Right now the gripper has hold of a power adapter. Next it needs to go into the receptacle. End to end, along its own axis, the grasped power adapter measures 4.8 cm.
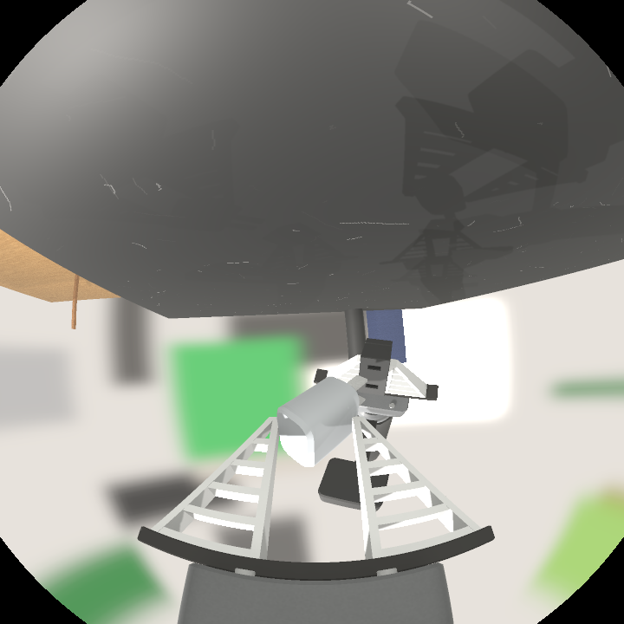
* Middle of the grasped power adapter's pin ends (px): (361, 387)
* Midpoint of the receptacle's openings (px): (373, 377)
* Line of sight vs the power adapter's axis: 47°
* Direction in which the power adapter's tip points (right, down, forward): [0.69, -0.25, 0.67]
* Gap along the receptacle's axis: 13.1 mm
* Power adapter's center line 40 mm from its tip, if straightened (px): (342, 444)
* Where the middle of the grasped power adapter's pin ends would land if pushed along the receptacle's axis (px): (365, 374)
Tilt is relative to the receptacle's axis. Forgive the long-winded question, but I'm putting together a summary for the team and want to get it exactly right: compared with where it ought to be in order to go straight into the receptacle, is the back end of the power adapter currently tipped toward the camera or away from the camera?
Away
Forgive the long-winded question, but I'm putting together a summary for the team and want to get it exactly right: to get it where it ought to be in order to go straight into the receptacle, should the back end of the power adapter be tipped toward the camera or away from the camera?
Toward
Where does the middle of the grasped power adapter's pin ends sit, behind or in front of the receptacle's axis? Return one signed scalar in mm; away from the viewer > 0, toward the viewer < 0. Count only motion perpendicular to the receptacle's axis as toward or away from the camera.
-0.7
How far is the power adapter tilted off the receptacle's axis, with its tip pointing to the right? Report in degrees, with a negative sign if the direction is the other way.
+24
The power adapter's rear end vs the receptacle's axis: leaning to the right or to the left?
Left
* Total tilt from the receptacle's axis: 24°
